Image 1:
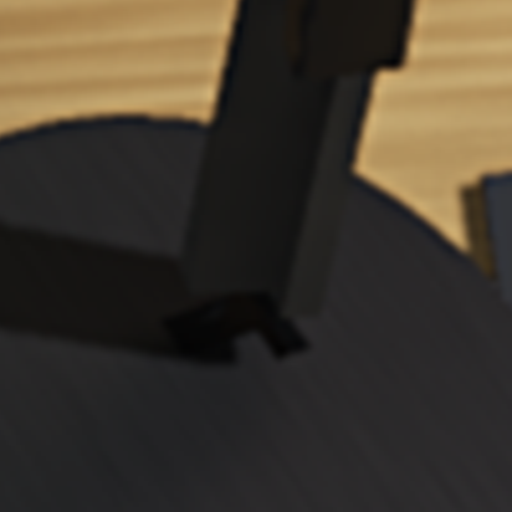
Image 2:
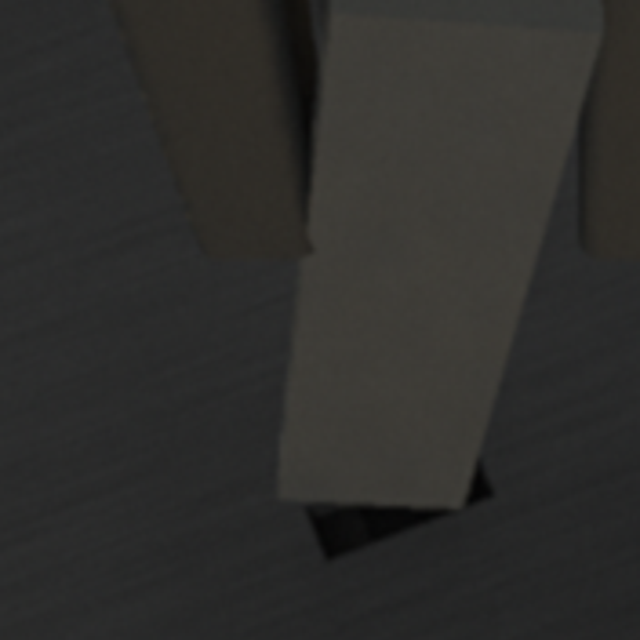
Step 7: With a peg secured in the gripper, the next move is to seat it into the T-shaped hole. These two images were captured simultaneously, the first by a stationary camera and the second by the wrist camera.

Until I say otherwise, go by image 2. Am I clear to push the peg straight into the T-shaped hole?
No. Swing the peg's rear end 9° to the left, pivoting on its leading end. Twist it 22° anticlockwise, as seen from its rear end. Then slide it straight in.
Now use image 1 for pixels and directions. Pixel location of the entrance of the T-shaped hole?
(225, 319)
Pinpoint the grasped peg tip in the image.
(244, 275)
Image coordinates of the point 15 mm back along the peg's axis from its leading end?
(268, 171)
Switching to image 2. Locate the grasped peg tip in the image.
(372, 418)
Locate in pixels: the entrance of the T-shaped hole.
(378, 448)
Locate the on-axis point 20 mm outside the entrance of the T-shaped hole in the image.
(356, 358)
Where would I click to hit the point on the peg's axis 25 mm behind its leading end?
(399, 272)
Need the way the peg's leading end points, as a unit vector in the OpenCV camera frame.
[-0.15, 0.24, 0.96]
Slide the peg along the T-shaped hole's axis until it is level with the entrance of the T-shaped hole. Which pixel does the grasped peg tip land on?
(379, 449)
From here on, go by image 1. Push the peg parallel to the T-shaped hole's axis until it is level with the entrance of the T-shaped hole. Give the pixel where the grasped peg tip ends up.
(226, 318)
